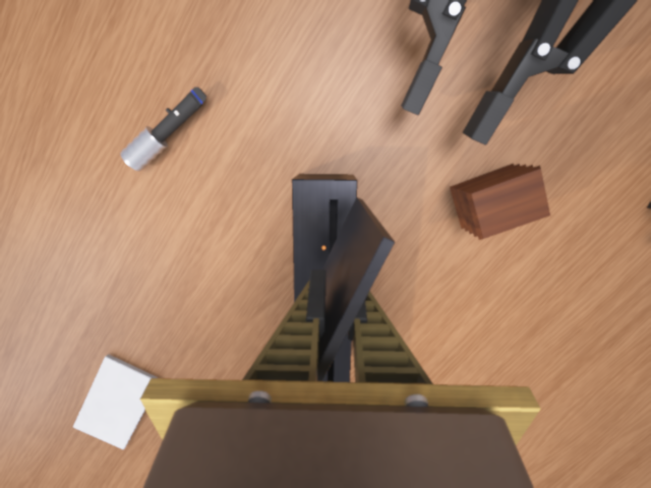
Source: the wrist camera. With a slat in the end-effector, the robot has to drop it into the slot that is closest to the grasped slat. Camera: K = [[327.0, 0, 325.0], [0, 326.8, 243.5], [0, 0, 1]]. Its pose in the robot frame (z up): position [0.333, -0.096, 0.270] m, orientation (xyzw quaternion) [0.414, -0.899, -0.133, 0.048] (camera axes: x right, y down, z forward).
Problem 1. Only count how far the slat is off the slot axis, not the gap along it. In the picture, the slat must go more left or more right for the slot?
More left
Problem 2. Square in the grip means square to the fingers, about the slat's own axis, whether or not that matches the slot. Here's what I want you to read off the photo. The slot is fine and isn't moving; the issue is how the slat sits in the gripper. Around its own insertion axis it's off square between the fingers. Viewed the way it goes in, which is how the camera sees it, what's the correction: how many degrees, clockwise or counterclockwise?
24 degrees counterclockwise
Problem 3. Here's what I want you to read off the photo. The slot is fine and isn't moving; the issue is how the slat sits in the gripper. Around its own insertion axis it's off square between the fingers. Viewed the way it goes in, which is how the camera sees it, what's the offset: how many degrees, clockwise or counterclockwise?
24 degrees clockwise
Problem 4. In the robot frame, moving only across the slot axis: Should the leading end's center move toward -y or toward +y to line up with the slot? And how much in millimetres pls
6 mm +y
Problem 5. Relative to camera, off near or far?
Near
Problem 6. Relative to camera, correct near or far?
Far
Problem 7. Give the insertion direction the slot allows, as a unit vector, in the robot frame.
[0.00, 0.00, -1.00]
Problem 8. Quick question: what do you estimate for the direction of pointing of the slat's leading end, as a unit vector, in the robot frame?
[0.00, 0.02, -1.00]
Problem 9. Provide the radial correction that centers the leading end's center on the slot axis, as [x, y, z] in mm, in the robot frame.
[-4.3, 5.9, 0.0]
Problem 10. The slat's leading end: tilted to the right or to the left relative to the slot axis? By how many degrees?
1° left
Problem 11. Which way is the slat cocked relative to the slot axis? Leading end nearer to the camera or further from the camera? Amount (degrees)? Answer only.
1° further
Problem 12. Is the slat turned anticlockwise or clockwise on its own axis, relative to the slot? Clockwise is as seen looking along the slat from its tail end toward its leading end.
clockwise
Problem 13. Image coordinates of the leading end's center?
(336, 247)
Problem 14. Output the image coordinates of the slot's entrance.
(332, 247)
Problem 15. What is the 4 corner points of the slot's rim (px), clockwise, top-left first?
(329, 199), (337, 199), (335, 291), (328, 291)
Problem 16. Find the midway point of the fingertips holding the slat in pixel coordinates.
(336, 279)
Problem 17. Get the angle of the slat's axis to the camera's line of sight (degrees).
16
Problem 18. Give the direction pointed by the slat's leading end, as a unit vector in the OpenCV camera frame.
[0.01, -0.26, 0.96]
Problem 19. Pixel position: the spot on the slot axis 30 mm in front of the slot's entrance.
(332, 265)
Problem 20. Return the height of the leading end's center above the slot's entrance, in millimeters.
22
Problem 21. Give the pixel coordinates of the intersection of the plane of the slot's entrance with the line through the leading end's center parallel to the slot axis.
(335, 236)
